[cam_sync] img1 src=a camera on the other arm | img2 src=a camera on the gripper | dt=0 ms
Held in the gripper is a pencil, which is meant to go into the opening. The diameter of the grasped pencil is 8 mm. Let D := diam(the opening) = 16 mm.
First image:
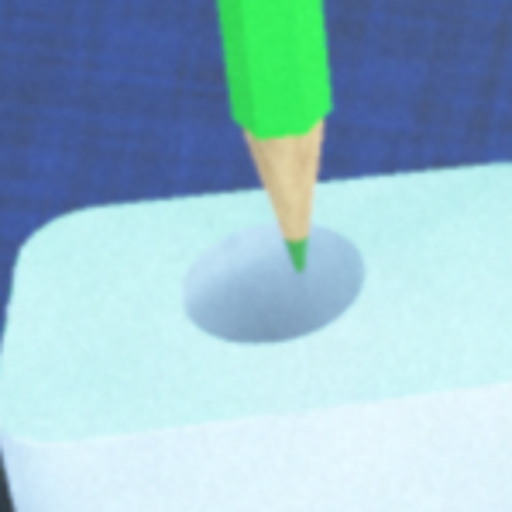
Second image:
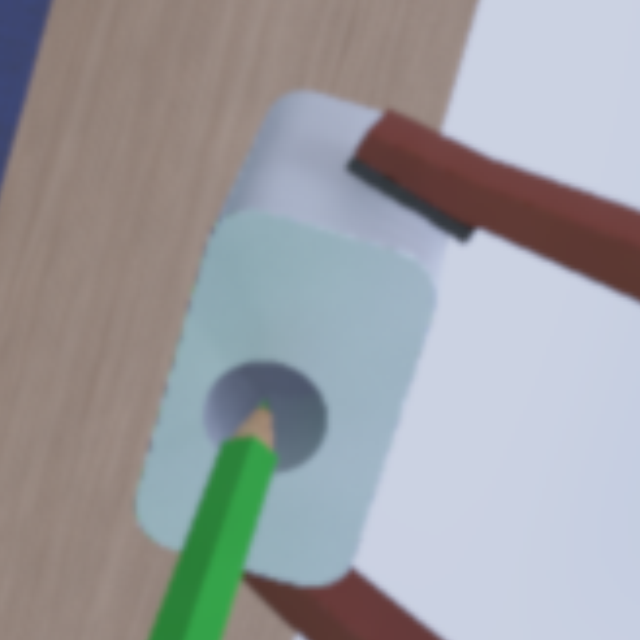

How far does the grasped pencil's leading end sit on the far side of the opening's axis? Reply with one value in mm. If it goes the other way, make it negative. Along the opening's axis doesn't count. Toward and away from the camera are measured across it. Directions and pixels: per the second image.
-2.3
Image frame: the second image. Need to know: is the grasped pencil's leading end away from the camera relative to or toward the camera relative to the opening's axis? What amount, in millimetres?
toward, 2.3 mm
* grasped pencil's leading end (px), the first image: (299, 269)
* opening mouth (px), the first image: (273, 280)
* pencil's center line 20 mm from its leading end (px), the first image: (279, 83)
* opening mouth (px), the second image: (265, 417)
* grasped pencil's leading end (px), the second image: (266, 402)
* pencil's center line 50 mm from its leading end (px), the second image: (197, 605)
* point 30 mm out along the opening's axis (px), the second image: (229, 531)
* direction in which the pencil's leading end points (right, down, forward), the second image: [0.00, -0.35, 0.94]
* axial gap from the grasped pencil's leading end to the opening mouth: 0.5 mm
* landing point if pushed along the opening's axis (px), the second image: (266, 401)
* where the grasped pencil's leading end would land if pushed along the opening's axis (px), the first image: (300, 273)
